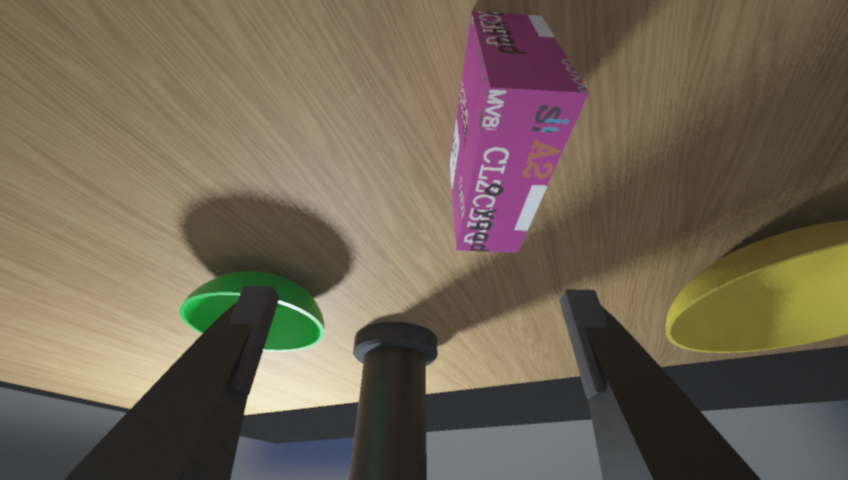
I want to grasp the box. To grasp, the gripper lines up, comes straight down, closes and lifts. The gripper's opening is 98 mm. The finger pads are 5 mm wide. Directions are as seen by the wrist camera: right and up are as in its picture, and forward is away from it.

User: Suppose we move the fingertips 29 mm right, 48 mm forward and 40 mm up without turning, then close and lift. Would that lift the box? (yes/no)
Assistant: yes

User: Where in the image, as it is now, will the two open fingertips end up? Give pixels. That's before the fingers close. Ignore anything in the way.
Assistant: (380, 193) and (581, 196)
